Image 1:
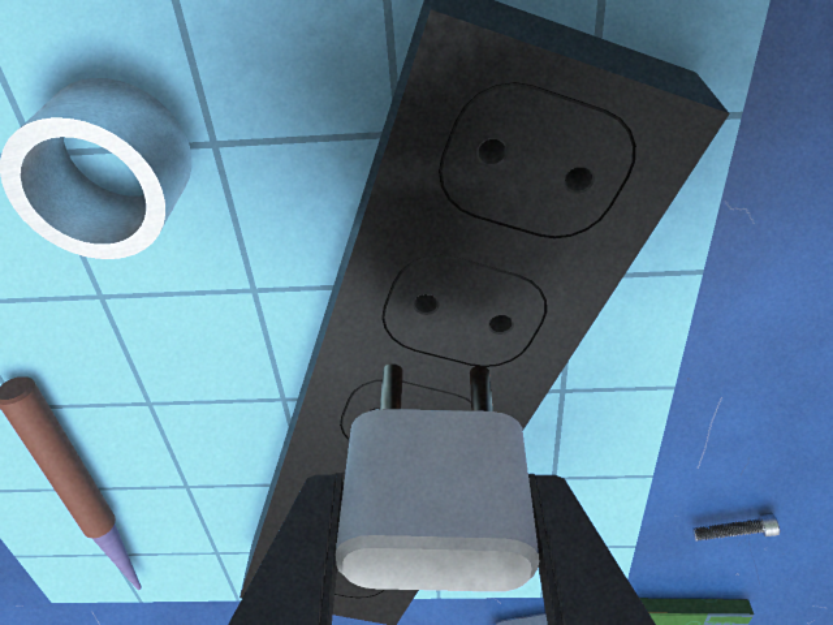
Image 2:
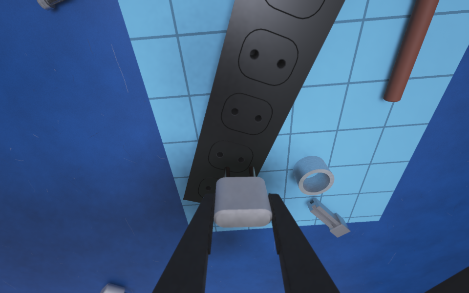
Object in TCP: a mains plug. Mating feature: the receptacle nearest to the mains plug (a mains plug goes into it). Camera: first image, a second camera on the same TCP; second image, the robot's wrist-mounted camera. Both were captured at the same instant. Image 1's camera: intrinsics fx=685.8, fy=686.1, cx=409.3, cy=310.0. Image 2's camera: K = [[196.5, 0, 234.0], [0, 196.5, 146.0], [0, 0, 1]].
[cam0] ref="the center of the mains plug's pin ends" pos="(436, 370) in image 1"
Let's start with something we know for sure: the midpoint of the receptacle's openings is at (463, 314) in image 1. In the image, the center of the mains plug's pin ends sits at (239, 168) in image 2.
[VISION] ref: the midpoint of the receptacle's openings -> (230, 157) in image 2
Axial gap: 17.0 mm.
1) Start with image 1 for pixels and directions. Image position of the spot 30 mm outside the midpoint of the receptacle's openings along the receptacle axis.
(469, 408)
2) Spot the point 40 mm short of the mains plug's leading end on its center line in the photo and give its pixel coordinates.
(436, 529)
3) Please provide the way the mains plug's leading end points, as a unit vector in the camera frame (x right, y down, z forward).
[0.03, -0.63, 0.77]
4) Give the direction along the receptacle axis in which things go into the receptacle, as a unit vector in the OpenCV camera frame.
[0.03, -0.63, 0.77]
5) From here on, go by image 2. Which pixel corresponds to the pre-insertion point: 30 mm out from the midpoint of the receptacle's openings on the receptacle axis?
(230, 181)
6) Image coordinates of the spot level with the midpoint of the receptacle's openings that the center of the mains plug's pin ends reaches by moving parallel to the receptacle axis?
(238, 155)
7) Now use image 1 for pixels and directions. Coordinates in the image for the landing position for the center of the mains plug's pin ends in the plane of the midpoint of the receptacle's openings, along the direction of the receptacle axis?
(435, 320)
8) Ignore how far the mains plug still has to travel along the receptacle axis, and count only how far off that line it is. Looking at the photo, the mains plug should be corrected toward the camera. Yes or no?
Yes
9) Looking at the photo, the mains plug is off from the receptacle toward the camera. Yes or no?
No
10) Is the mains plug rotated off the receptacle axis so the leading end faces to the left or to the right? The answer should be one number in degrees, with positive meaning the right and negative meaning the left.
0
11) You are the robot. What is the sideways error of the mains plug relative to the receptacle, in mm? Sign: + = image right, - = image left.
-6.7 mm
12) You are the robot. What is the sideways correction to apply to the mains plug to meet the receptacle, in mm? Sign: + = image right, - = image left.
+6.7 mm
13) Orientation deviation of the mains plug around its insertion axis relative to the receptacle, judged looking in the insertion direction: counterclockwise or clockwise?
counterclockwise
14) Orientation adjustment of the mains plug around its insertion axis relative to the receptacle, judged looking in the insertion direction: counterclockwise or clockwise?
clockwise
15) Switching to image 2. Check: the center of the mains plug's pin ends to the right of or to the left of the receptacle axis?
right
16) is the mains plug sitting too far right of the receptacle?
yes
